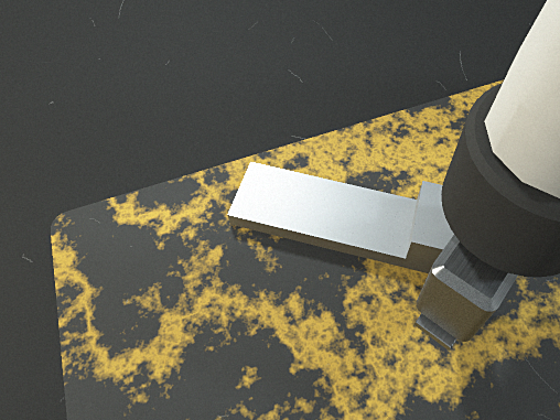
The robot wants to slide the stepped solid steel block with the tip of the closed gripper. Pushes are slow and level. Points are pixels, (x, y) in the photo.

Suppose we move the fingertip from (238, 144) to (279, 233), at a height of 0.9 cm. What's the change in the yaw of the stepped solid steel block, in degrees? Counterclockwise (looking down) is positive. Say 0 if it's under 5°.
26
